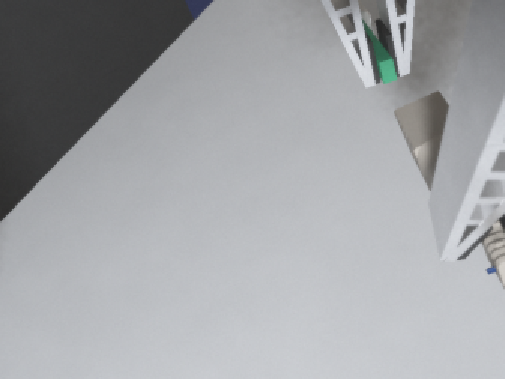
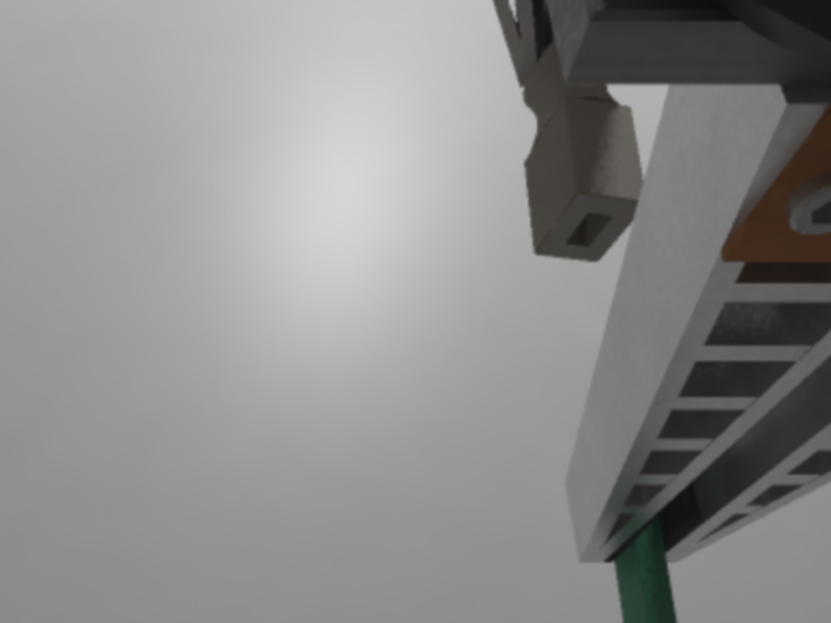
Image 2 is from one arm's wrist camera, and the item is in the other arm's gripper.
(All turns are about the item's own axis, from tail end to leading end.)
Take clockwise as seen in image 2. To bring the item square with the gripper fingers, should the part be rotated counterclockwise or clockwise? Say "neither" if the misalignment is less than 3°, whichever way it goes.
Counterclockwise
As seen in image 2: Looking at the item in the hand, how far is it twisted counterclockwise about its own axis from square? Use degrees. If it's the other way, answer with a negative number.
-28
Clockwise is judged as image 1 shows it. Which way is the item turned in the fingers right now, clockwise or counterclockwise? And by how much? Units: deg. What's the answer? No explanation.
28° counterclockwise
